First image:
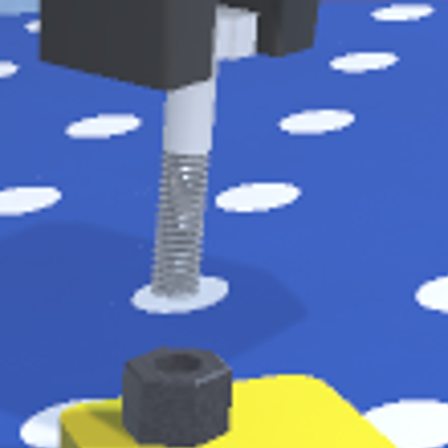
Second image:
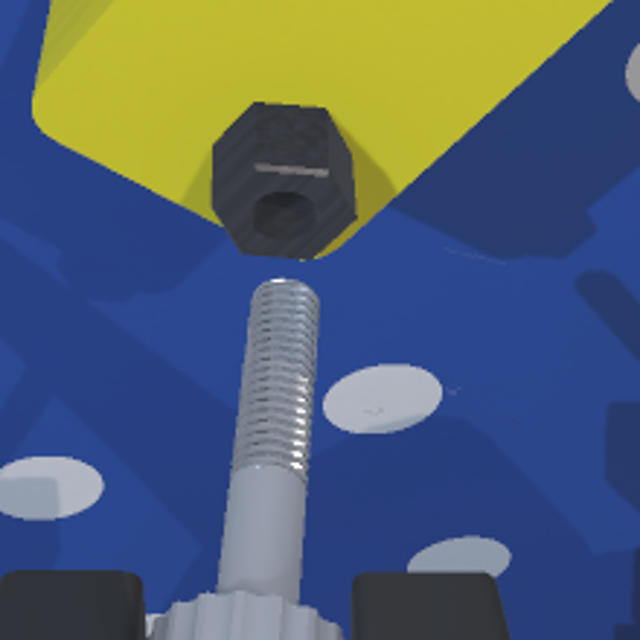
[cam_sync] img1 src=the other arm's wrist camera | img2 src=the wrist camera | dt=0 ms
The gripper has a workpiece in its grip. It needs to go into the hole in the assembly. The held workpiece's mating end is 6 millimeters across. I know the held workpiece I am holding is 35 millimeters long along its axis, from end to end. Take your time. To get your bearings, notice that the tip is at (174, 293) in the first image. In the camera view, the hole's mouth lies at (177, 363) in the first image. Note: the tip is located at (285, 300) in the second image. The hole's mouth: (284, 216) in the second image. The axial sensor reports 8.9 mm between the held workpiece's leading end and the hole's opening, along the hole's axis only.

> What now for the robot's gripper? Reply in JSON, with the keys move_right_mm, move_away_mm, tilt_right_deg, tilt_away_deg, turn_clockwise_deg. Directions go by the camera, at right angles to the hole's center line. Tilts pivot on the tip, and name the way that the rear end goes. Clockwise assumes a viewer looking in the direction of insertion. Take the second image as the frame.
{"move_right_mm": 0.0, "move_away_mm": -0.7, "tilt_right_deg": 5, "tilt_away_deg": 1, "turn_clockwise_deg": 0}
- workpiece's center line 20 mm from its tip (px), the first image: (187, 132)
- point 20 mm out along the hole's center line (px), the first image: (180, 206)
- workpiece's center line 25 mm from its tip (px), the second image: (259, 579)
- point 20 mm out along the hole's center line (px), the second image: (288, 408)
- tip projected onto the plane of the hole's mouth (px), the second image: (284, 221)
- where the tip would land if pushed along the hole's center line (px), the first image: (173, 362)

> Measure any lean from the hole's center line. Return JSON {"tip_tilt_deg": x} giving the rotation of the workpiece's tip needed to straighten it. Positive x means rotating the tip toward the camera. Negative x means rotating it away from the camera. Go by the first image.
{"tip_tilt_deg": -4}
